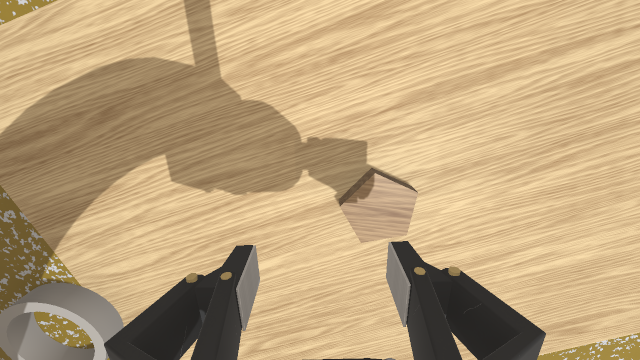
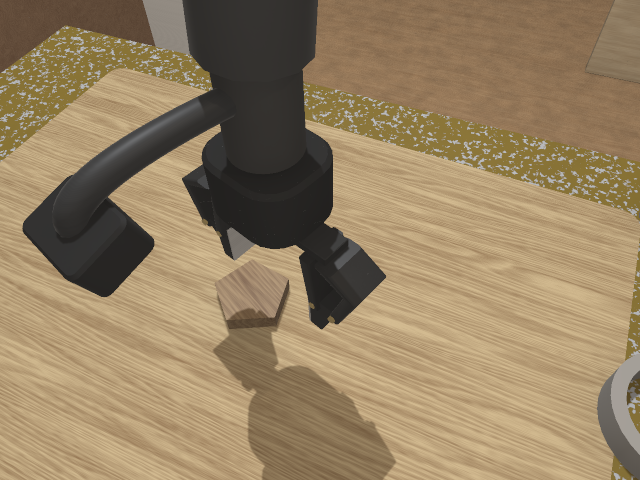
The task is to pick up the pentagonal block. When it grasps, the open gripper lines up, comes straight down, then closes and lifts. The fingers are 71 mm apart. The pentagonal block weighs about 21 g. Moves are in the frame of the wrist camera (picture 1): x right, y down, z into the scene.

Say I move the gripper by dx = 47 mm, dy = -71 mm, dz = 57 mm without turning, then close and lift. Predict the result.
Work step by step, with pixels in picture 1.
Open fingertips: (336, 146) and (429, 144)
Their height above the table: 4 mm
Way in: clear.
Between the pads: nothing. They close 7 mm to the side of it.
Answer: The fingers miss it, and close on air.

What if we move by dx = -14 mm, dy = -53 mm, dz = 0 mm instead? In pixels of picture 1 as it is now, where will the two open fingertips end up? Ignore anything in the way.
(232, 166) and (361, 163)

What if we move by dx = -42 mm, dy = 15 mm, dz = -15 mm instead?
(165, 302) and (308, 299)
